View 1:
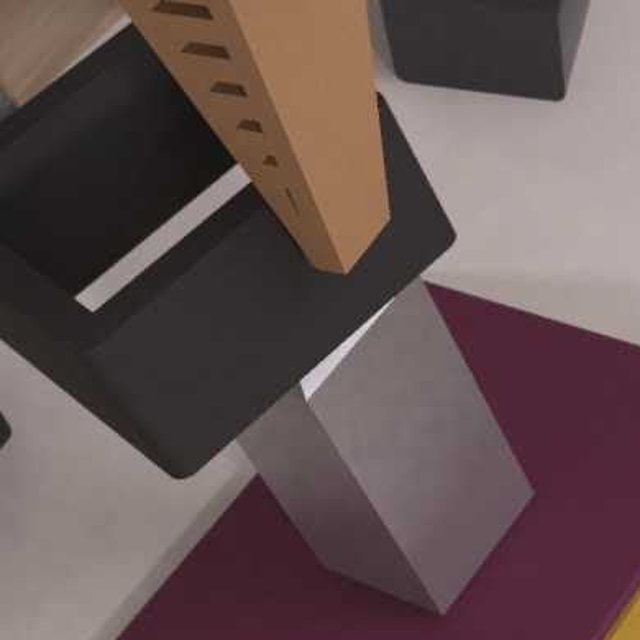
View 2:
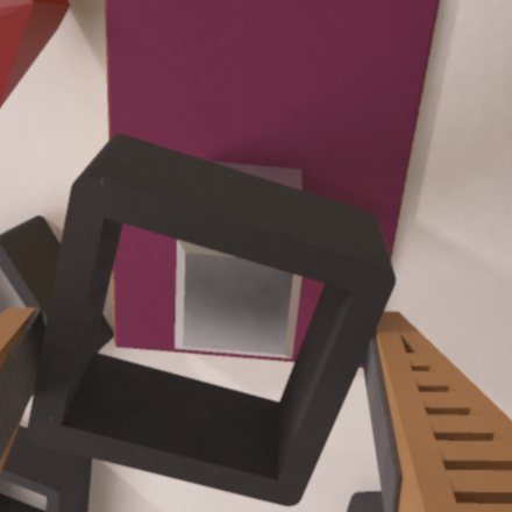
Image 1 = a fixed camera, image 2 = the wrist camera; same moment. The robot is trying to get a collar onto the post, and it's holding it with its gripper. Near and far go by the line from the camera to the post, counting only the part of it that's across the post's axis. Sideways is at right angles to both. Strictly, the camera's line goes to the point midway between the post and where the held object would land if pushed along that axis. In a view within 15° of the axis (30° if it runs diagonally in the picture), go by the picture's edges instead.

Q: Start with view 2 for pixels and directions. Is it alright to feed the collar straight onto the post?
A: No. Twist the collar 12° counterclockwise, as seen from its back end. Move the collar 3.8 mm right and 7.2 mm away from the camera. Then slide it straight on.
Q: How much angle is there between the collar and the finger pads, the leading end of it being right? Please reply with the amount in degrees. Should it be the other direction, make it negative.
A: 0
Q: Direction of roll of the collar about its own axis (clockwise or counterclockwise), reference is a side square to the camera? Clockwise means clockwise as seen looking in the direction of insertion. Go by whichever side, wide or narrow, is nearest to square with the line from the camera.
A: Clockwise
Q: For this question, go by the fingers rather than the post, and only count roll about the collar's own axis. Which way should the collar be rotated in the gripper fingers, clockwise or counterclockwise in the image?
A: Counterclockwise
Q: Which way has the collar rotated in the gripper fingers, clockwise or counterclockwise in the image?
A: Clockwise
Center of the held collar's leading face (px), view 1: (224, 286)
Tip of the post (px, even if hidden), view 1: (291, 303)
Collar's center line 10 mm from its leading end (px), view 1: (179, 221)
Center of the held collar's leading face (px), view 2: (213, 295)
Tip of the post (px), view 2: (236, 305)
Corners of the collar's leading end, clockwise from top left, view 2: (110, 129), (382, 215), (295, 428), (63, 366)
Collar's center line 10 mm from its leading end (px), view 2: (206, 327)
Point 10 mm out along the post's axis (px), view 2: (232, 336)
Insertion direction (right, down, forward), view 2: [0.01, -0.52, 0.85]
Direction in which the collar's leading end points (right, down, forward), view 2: [0.01, -0.50, 0.87]
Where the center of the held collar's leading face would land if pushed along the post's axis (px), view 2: (219, 262)
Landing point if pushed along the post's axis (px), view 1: (269, 357)
